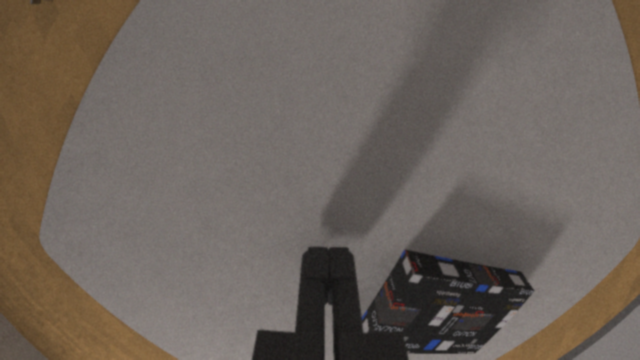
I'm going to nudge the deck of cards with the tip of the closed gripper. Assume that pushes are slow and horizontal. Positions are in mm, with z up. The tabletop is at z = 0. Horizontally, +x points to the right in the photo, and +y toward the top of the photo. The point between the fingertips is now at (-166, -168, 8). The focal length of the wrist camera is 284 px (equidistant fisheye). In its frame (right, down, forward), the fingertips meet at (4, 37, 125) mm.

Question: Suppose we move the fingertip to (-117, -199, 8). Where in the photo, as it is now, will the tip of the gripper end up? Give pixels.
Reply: (418, 301)

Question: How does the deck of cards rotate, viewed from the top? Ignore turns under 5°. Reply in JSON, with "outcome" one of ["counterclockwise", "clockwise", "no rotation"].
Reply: {"outcome": "no rotation"}

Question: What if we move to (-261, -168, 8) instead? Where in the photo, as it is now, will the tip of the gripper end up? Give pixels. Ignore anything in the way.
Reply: (145, 249)

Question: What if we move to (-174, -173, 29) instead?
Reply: (308, 304)
